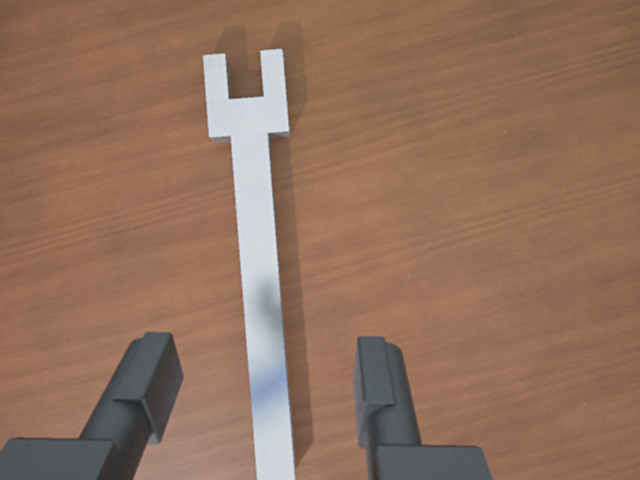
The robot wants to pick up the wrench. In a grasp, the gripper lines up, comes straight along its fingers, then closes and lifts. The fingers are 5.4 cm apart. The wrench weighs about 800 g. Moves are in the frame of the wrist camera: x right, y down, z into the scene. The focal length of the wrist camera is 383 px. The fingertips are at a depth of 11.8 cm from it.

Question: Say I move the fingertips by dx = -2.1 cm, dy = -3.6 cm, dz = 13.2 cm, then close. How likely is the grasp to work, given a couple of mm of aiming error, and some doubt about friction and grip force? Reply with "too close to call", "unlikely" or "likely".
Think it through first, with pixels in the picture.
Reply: Open fingertips: (221, 239) and (304, 240)
Their height above the table: 1.0 cm
Way in: clear.
The fingers overlap it by 1.1 cm from their tips.
Width at the pads: 2.4 cm
Once gripped, the pads press on it about 10° from head-on.
Weight: about 800 g
Center of mass: (259, 247)
The pads can hold that.
Answer: likely

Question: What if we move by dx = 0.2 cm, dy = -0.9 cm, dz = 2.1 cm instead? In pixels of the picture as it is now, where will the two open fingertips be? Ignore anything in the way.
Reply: (205, 312) and (354, 315)

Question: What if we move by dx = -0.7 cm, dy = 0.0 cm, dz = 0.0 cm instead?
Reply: (154, 355) and (330, 358)

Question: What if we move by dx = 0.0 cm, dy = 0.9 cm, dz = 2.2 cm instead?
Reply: (201, 362) and (349, 365)
